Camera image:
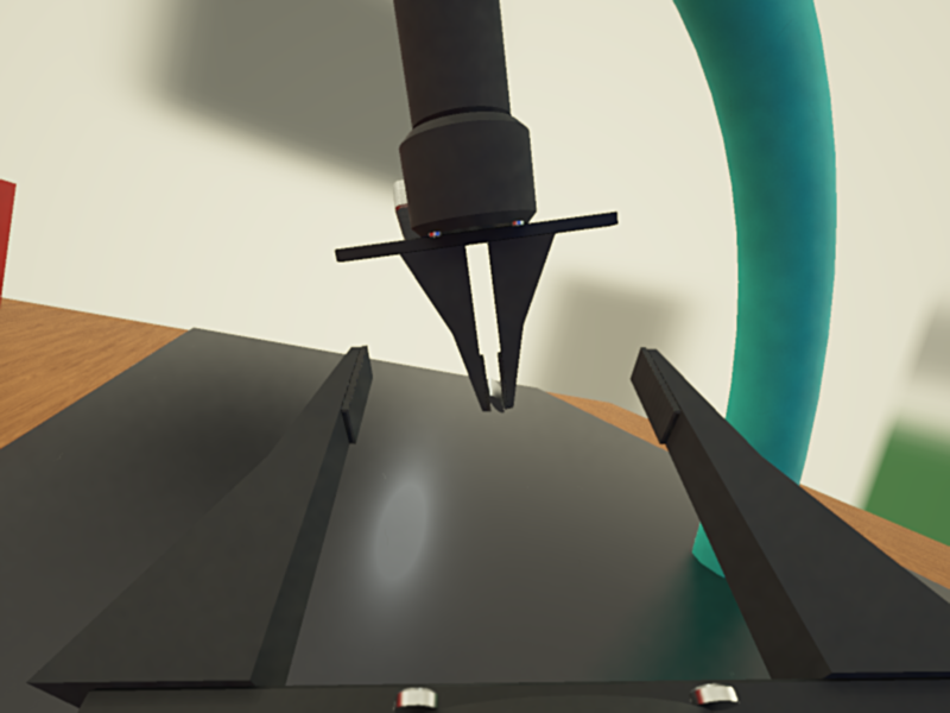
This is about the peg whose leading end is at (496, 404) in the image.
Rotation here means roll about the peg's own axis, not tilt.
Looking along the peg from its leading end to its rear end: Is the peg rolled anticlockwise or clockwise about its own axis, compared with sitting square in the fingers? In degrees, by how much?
anticlockwise, 31°
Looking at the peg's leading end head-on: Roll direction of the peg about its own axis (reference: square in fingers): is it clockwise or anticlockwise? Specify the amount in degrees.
anticlockwise, 31°
